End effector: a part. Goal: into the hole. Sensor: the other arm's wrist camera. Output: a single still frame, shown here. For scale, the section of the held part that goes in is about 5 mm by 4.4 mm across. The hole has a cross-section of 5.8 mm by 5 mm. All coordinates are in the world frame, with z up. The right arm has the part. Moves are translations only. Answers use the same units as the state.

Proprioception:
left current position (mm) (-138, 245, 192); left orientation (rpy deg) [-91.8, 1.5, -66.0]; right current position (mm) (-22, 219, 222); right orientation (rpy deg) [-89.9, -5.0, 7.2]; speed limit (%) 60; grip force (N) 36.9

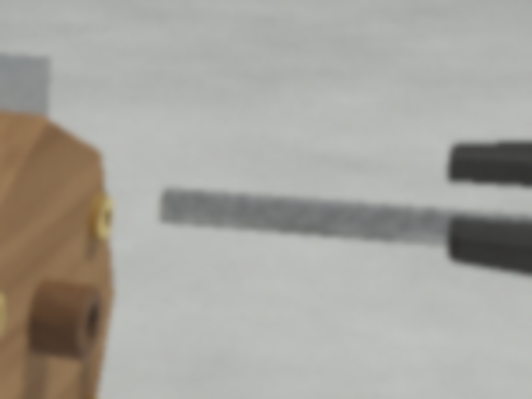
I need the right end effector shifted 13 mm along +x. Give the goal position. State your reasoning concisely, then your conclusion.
Now at (-22, 219, 222)
Move by (13, 0, 0)
x: -22 + 13 = -9
y: 219 + 0 = 219
z: 222 + 0 = 222
Answer: (-9, 219, 222)
